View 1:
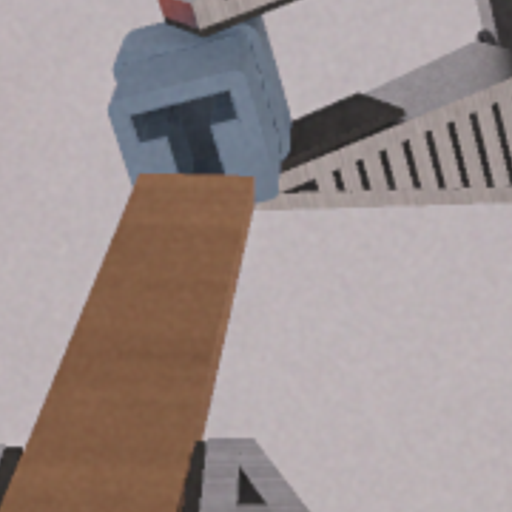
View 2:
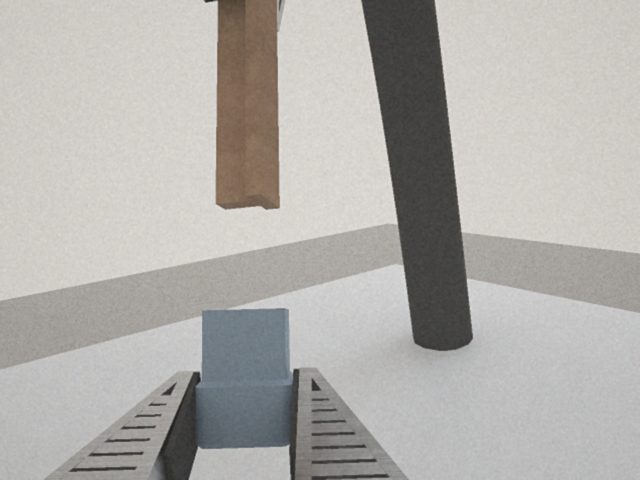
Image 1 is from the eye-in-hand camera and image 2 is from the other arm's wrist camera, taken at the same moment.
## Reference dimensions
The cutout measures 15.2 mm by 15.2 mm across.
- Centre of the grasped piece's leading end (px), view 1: (197, 227)
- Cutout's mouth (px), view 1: (193, 150)
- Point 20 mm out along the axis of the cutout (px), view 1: (183, 204)
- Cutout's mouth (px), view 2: (248, 309)
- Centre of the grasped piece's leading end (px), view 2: (245, 204)
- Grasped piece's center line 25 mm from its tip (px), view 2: (245, 119)
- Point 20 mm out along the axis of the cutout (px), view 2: (247, 237)
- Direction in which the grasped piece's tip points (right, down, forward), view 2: [0.03, 0.98, -0.21]
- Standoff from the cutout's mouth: 28.8 mm
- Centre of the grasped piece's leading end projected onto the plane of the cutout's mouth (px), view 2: (246, 309)
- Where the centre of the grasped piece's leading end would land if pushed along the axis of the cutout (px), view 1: (211, 147)
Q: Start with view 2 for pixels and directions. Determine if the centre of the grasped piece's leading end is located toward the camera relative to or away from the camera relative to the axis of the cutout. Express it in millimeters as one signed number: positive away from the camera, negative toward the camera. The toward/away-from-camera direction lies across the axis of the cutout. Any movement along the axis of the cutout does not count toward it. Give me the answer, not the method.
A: -2.6
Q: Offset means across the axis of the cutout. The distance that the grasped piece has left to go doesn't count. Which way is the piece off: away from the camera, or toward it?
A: toward
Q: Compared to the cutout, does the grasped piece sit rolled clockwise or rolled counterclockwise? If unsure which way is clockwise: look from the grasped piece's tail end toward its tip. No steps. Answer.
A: Clockwise
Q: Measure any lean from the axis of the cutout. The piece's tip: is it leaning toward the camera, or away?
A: toward
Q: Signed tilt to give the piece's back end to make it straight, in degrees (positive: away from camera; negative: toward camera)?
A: -3°
